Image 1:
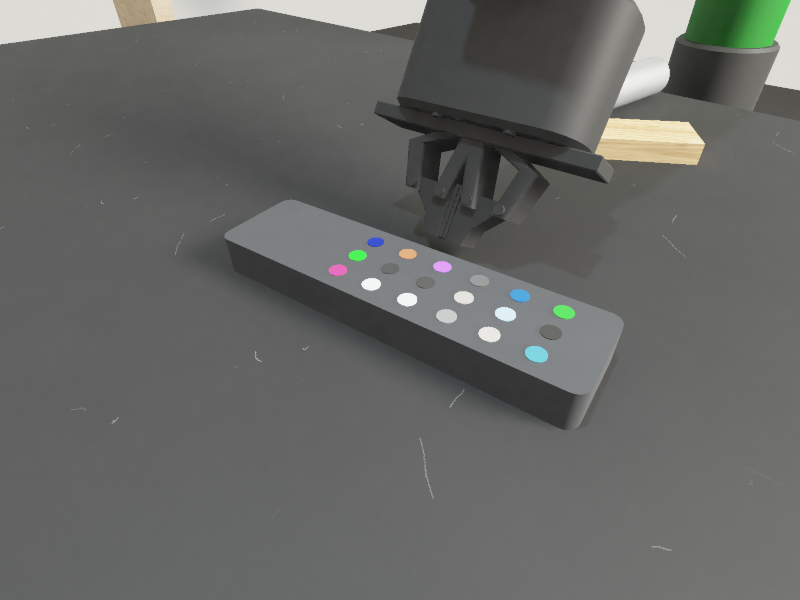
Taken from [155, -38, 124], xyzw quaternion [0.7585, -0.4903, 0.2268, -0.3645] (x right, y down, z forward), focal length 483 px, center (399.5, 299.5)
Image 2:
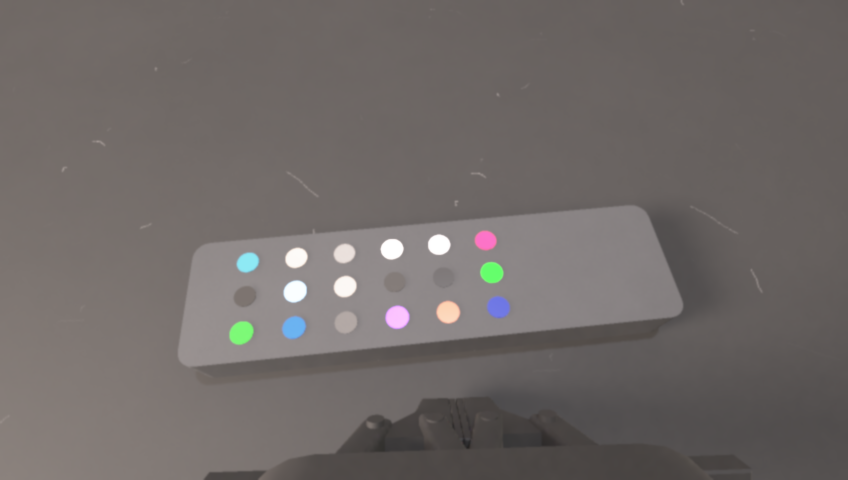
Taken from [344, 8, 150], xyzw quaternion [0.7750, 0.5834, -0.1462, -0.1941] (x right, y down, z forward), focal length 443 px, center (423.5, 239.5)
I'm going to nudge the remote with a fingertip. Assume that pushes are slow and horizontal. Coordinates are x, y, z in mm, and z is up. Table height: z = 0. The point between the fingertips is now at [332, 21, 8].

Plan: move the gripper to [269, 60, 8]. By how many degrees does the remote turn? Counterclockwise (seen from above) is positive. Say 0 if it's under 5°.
31

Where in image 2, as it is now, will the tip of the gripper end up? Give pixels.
[504, 215]

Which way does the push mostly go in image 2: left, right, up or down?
up
